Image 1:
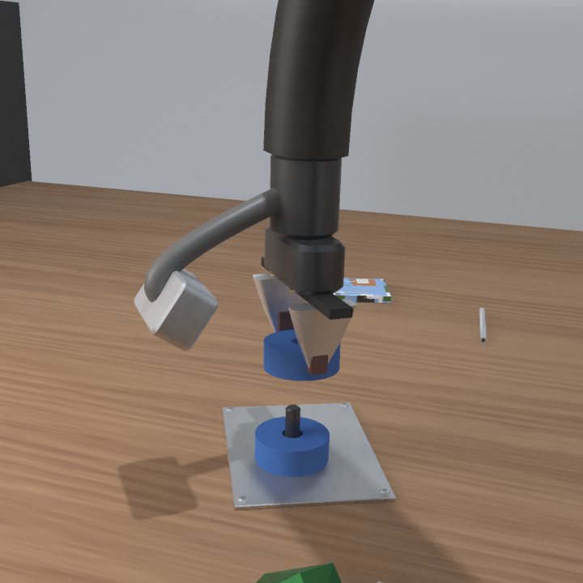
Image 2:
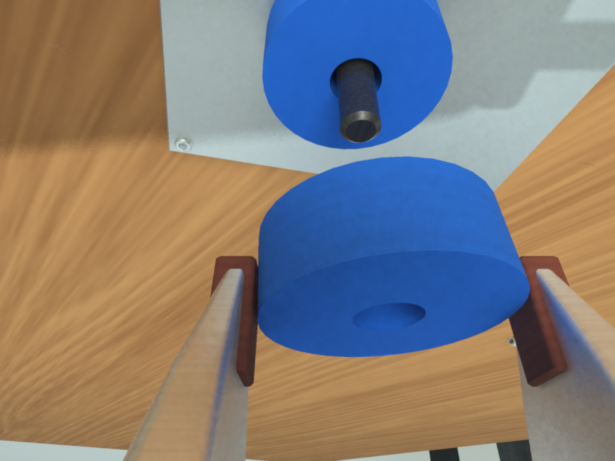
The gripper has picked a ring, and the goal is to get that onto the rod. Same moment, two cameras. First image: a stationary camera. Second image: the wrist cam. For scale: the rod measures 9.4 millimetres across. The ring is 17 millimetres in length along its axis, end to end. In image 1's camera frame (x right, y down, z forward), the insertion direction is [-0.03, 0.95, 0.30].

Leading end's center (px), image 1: (301, 367)
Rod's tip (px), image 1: (293, 406)
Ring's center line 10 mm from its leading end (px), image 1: (301, 352)
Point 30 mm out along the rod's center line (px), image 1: (294, 362)
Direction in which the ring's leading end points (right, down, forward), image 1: [-0.02, 0.97, 0.25]
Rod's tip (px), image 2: (361, 131)
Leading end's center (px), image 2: (375, 236)
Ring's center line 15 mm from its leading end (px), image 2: (386, 305)
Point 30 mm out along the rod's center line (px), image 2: (372, 243)
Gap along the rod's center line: 25.1 mm
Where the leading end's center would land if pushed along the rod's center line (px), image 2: (365, 148)
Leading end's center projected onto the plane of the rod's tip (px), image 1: (300, 404)
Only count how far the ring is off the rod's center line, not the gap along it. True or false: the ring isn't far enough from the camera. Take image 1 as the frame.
False
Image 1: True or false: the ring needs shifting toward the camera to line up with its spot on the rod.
True
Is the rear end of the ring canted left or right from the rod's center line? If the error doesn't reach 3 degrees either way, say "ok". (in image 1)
ok
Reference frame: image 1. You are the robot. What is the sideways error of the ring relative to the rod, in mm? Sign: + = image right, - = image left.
+4.3 mm
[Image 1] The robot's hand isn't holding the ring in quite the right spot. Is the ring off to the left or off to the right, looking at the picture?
It's off to the right.
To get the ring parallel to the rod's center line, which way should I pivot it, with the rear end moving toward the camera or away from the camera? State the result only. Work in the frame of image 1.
Toward
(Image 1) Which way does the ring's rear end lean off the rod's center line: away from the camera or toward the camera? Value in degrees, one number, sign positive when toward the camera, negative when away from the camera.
-3
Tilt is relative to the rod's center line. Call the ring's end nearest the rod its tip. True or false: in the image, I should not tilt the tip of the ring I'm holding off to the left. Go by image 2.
True
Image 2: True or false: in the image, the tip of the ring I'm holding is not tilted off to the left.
False
